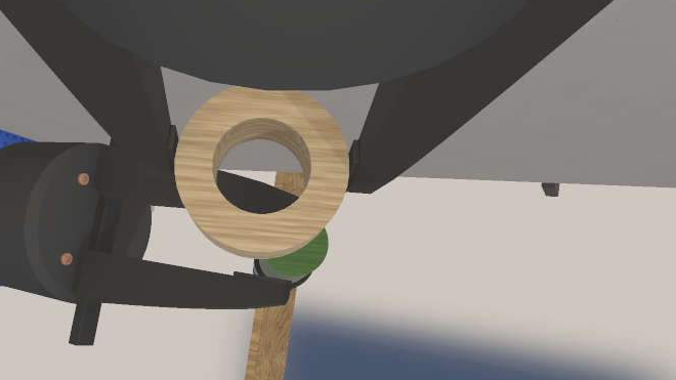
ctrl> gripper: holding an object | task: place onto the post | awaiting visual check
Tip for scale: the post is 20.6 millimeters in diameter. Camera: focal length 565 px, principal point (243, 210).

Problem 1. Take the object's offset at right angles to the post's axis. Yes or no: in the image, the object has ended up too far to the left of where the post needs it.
Yes

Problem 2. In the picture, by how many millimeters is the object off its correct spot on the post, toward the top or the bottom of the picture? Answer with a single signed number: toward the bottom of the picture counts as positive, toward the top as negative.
-17.6 mm
